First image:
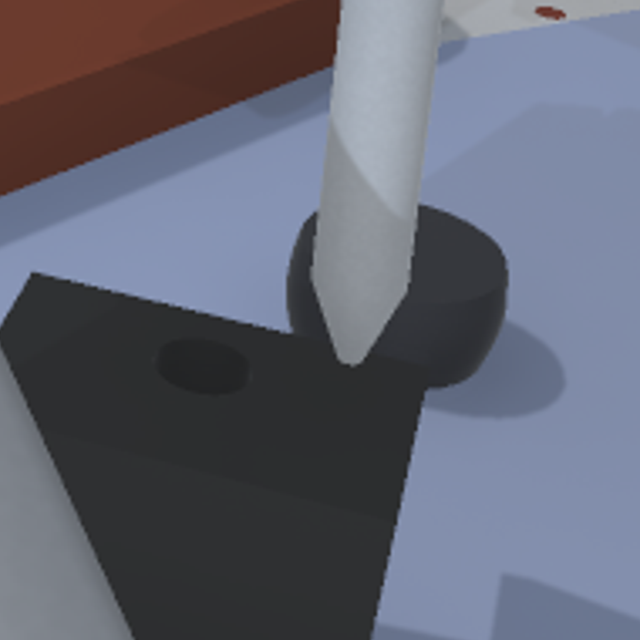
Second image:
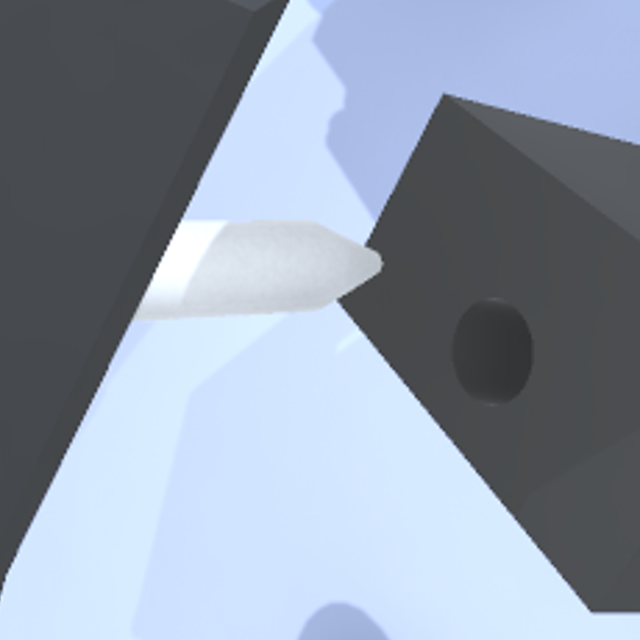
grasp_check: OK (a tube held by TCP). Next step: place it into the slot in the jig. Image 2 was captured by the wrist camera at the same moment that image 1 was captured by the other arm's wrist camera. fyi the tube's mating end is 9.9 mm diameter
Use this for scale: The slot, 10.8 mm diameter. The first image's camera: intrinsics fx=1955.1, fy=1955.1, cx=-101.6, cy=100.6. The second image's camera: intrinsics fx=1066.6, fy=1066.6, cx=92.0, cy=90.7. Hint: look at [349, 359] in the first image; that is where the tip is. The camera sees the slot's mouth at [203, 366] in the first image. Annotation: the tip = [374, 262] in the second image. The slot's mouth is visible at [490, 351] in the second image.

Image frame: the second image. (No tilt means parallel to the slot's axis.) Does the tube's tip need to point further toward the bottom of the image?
Yes
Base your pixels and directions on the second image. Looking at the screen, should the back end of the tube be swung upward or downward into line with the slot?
upward
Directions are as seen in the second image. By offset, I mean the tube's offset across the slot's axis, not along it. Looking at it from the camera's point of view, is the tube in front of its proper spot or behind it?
behind
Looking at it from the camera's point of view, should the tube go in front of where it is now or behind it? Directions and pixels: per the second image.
front
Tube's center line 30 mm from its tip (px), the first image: [382, 90]
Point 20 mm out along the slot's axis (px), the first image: [228, 207]
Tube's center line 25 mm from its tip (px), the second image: [181, 269]
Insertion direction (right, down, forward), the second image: [0.89, 0.20, 0.41]
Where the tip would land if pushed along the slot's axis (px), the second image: [409, 268]
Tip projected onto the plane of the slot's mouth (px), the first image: [342, 399]
